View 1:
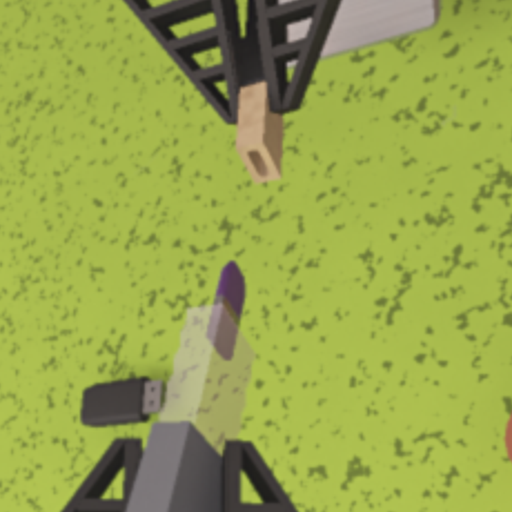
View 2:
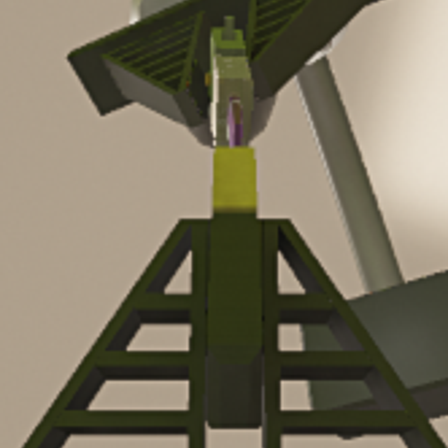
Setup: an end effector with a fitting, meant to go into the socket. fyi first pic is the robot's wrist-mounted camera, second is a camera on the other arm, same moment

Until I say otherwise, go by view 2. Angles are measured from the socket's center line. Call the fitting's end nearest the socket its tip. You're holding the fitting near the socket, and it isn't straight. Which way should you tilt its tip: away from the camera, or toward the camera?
away
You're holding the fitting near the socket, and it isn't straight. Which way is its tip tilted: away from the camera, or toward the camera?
toward
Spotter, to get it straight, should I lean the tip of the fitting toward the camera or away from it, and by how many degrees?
Away from the camera, 11°
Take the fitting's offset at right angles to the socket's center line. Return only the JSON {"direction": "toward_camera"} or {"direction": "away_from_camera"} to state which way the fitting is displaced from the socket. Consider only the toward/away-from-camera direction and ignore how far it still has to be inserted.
{"direction": "away_from_camera"}
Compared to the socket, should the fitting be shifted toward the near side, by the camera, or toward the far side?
Toward the near side, 9 mm.
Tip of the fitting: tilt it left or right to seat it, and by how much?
Left by 3°
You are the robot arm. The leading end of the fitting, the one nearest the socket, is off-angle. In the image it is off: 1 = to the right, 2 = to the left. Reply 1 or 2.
1
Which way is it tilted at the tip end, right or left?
right
